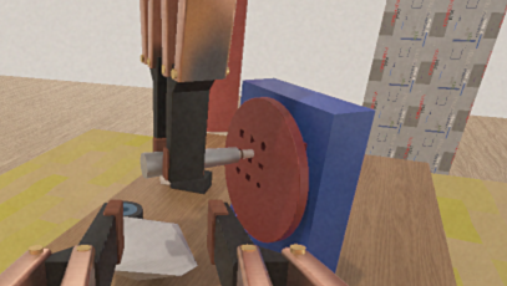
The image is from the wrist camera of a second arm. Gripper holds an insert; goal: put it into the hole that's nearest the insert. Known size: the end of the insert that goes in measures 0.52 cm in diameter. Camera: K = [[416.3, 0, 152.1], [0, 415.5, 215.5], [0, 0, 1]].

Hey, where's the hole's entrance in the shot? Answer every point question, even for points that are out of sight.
(263, 146)
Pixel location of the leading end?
(251, 153)
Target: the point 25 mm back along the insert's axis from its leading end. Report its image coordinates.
(215, 157)
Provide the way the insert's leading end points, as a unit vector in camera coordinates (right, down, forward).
[0.96, -0.14, 0.25]
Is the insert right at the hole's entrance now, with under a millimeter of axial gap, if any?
no
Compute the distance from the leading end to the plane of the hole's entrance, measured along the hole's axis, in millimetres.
8.5
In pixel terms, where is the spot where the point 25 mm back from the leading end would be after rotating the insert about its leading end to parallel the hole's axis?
(215, 157)
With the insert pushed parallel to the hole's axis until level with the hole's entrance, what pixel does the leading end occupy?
(263, 151)
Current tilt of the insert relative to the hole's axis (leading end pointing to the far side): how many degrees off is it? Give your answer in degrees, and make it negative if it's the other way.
0
